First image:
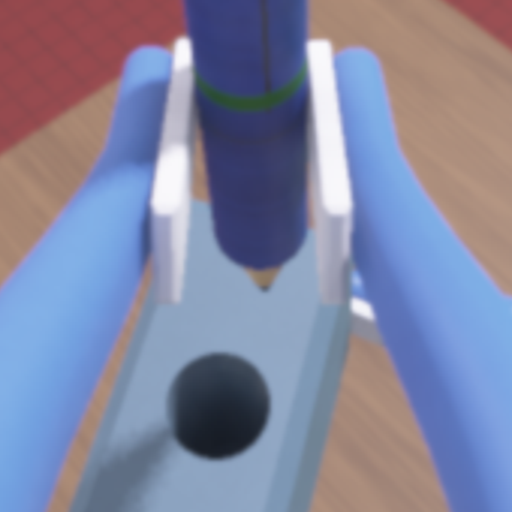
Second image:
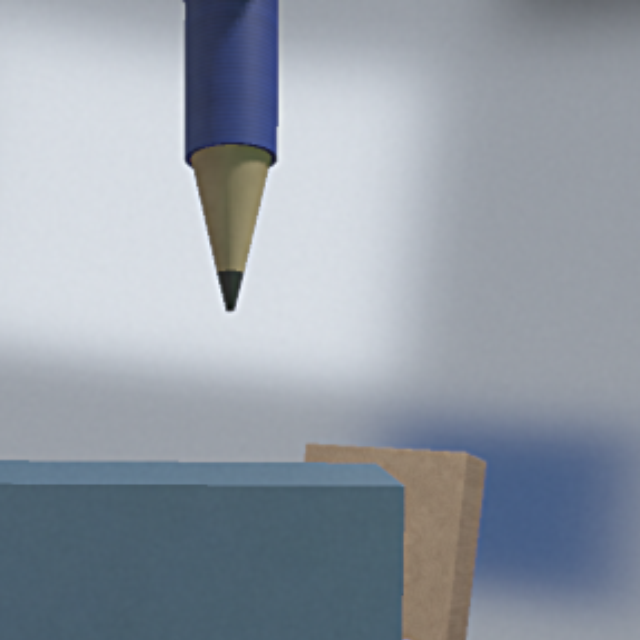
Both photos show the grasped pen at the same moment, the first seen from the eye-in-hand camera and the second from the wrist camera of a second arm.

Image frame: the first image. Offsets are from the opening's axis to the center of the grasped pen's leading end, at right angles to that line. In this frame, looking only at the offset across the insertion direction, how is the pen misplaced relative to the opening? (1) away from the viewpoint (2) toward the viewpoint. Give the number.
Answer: 1

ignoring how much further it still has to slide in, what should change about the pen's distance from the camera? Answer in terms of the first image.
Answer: make it closer

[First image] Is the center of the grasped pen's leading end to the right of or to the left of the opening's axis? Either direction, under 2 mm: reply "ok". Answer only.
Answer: Right

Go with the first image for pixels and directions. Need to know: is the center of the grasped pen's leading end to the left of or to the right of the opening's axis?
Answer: Right
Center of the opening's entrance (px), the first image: [218, 404]
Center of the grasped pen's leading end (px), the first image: [264, 288]
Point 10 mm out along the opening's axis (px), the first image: [213, 375]
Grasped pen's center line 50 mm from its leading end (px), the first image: [248, 43]
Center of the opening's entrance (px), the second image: [147, 463]
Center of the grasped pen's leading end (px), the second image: [230, 311]
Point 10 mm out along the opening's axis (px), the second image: [147, 375]
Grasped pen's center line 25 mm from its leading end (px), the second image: [231, 76]
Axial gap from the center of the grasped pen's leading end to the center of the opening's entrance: 16.6 mm
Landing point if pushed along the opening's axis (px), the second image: [229, 463]
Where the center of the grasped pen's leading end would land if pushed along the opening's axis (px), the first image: [268, 343]

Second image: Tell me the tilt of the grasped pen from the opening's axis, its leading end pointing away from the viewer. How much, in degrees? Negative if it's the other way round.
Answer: 0.2

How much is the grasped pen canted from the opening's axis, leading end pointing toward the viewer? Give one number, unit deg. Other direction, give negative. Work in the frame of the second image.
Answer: -0.2

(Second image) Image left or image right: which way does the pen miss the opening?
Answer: Image right

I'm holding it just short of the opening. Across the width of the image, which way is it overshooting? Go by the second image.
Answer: To the right.
